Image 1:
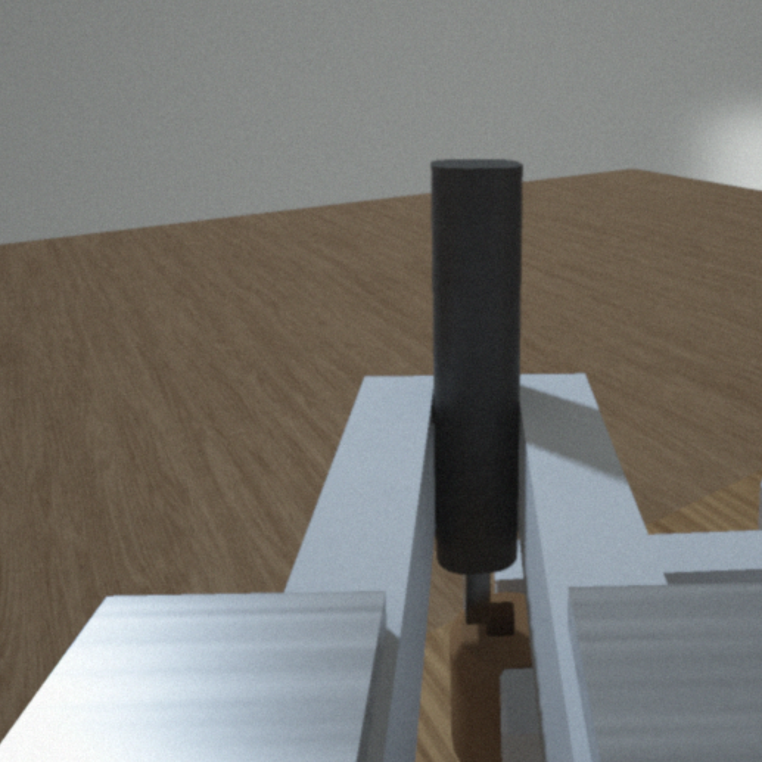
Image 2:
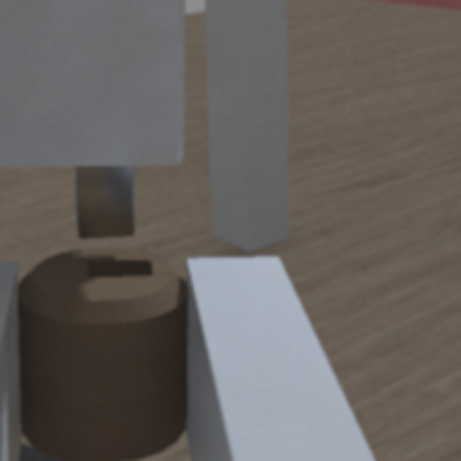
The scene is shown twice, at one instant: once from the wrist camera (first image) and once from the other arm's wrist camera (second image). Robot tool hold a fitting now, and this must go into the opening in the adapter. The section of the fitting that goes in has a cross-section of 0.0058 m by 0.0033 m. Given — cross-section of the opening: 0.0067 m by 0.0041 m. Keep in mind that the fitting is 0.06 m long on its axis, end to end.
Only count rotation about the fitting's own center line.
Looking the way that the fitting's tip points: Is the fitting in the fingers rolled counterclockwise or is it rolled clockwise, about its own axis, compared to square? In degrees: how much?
counterclockwise, 5°
